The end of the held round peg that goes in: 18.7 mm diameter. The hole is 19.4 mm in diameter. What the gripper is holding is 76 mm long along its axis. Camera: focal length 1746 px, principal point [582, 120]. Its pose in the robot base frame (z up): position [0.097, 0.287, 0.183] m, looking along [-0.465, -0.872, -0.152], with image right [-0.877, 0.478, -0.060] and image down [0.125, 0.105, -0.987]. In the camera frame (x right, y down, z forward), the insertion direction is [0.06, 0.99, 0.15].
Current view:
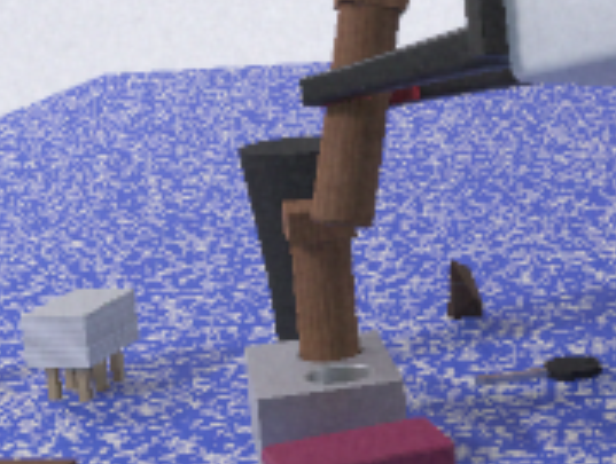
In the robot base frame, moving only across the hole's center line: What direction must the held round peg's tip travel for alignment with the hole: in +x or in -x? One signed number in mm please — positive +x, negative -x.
3.3

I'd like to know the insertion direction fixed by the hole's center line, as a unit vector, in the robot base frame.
[0.00, 0.00, -1.00]

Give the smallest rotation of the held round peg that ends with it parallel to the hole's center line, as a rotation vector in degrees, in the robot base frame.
[-8, 16, 0]

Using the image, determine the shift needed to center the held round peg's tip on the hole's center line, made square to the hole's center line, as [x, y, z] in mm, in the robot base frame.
[3.3, -3.7, 0.0]

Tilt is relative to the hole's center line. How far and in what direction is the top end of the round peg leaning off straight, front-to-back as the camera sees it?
13° away from the camera

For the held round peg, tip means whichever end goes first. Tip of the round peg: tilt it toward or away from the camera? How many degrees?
Away, 13°

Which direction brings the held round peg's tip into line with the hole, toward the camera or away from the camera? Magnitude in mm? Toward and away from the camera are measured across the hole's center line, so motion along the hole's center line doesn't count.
Can't tell exactly from this view: somewhere between 3.0 mm toward and 13.0 mm away. I'd look again from closer, or from another side.

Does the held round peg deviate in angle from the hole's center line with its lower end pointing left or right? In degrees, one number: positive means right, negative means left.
-12

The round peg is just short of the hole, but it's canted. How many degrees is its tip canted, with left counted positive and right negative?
+12°

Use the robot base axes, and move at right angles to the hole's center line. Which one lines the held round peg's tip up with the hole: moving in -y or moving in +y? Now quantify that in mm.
Hard to tell from this view: somewhere between 10.0 mm -y and 0.0 mm. A closer look or another angle would help.

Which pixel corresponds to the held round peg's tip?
[341, 225]

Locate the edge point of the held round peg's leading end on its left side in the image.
[313, 222]

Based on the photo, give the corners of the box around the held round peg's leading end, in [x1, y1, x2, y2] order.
[313, 222, 369, 229]

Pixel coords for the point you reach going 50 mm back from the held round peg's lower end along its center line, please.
[363, 61]

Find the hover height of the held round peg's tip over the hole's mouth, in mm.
46.2 mm

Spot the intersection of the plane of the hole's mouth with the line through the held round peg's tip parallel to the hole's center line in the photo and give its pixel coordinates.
[353, 374]

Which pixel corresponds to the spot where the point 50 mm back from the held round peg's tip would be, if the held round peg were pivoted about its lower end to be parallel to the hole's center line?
[327, 60]
